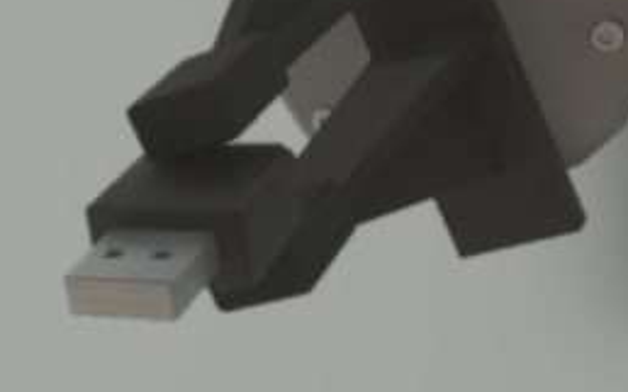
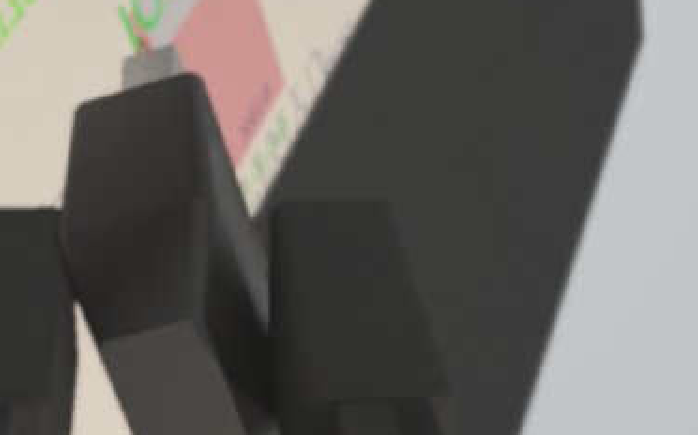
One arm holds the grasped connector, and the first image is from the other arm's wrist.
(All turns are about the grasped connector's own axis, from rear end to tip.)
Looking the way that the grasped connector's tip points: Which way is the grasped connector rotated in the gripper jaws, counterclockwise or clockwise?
counterclockwise
